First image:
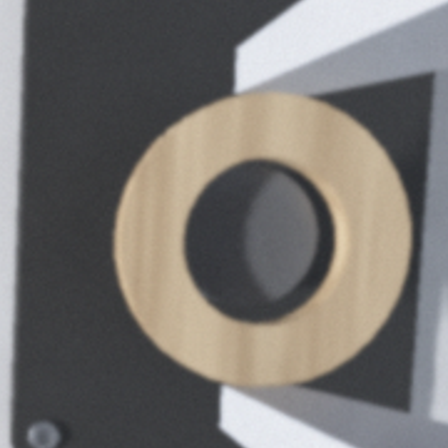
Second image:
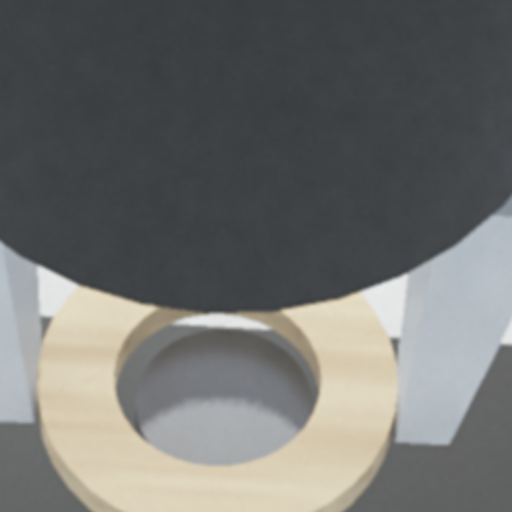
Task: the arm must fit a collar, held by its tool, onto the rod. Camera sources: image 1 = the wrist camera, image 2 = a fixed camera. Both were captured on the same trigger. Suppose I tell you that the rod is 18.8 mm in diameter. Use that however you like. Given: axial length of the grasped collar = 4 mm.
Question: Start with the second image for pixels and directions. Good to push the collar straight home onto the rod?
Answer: Yes. It's lined up and straight, so slide it straight on.
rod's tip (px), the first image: (248, 235)
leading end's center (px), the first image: (256, 241)
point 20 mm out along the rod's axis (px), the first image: (303, 236)
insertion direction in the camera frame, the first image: [-0.05, -0.09, 0.99]
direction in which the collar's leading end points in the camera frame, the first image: [-0.05, -0.10, 0.99]
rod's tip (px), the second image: (224, 402)
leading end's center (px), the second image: (216, 399)
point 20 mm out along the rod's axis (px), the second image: (228, 293)
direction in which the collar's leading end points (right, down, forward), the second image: [-0.03, 0.65, 0.76]
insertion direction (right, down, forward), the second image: [-0.03, 0.65, 0.76]
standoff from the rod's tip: 1.4 mm
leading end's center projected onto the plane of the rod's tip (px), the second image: (216, 407)
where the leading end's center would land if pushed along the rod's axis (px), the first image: (252, 241)
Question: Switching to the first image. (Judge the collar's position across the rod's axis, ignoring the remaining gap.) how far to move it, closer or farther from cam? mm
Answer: closer, 0.6 mm
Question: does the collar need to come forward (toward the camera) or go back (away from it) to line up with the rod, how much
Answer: forward, 0.6 mm
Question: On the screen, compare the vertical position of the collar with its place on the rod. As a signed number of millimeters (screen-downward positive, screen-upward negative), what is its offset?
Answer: +0.8 mm
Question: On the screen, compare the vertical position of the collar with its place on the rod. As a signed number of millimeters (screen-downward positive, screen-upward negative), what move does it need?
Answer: -0.8 mm
